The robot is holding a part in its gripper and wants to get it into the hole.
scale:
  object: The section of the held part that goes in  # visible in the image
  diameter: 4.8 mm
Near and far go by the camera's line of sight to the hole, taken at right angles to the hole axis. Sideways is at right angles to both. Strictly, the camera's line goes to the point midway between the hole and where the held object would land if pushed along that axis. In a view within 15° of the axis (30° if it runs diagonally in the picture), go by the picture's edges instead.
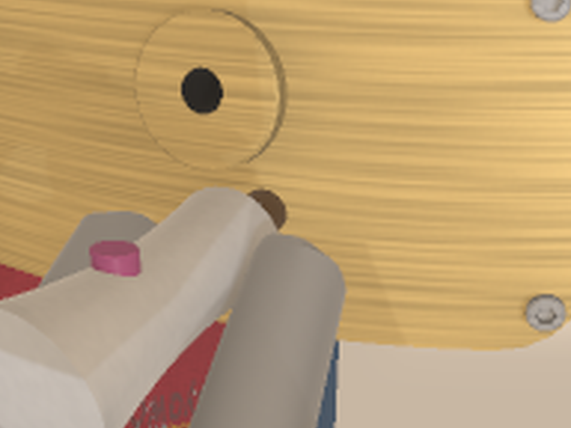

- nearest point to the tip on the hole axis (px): (170, 97)
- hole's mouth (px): (201, 91)
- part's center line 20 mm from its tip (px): (178, 279)
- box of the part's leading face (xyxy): [243, 188, 287, 232]
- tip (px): (265, 210)
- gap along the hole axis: 7.5 mm
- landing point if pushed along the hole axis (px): (288, 193)
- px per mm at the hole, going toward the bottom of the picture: 8.8
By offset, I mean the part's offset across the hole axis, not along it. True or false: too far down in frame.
True
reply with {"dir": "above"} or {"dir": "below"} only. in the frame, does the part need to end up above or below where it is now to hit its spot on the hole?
{"dir": "above"}
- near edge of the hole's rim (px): (220, 82)
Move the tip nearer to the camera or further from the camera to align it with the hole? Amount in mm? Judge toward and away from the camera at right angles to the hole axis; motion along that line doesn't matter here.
4.7 mm further
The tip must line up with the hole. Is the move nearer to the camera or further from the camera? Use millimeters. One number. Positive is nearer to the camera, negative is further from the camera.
-4.7
